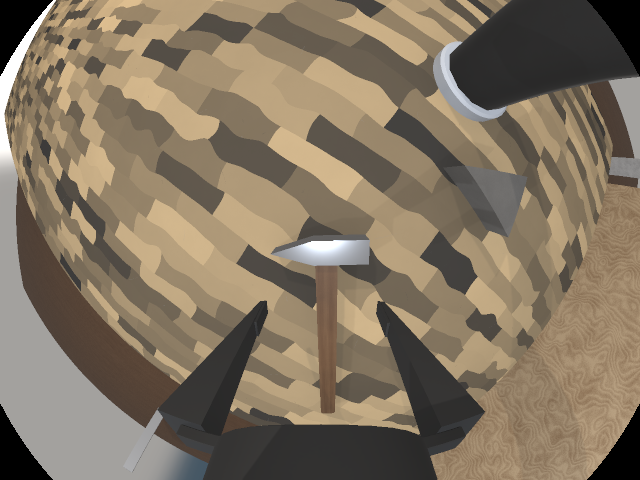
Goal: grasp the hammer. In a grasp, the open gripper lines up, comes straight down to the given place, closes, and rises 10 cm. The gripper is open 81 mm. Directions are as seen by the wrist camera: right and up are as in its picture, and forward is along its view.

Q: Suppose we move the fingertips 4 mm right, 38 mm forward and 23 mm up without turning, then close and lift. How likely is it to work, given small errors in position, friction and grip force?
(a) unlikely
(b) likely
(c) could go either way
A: b

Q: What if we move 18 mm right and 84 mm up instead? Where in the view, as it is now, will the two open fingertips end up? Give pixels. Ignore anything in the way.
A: [290, 192] and [400, 194]

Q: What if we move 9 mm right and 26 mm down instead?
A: [280, 338] and [385, 337]
